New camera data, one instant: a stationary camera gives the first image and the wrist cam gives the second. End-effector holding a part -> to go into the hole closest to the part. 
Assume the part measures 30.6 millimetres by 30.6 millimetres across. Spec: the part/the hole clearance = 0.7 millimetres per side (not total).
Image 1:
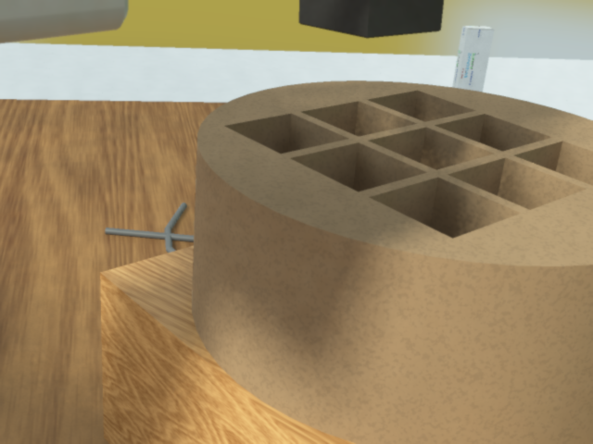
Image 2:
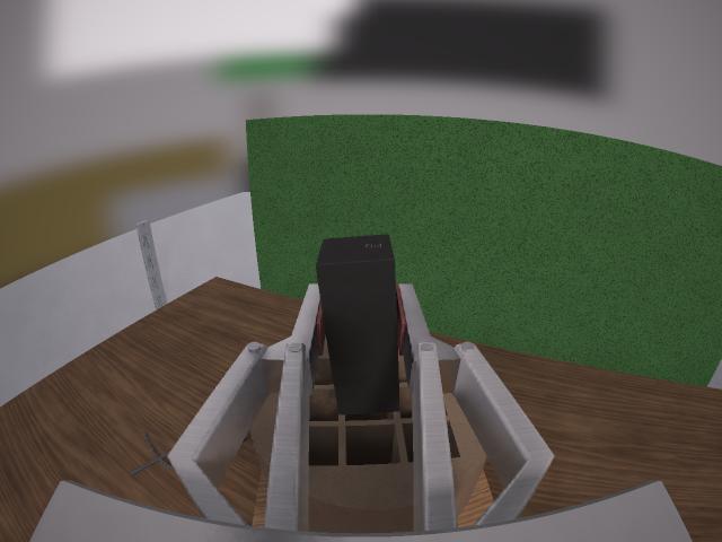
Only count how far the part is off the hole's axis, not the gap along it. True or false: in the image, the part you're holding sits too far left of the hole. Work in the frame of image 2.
True

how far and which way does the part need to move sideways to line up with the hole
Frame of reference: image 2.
2 mm right

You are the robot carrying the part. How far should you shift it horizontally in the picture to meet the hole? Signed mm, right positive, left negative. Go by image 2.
+2 mm

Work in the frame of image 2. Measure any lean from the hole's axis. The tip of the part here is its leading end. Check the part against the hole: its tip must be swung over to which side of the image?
Left

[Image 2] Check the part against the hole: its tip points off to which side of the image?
Right

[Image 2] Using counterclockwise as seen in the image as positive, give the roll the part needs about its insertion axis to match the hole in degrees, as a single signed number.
2.4
